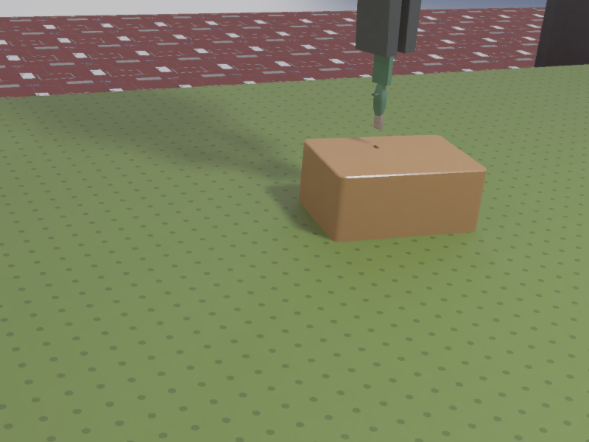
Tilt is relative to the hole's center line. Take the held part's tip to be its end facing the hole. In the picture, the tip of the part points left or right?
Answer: right

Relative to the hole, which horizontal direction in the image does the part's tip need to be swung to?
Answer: Left

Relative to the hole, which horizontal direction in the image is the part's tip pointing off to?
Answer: Right
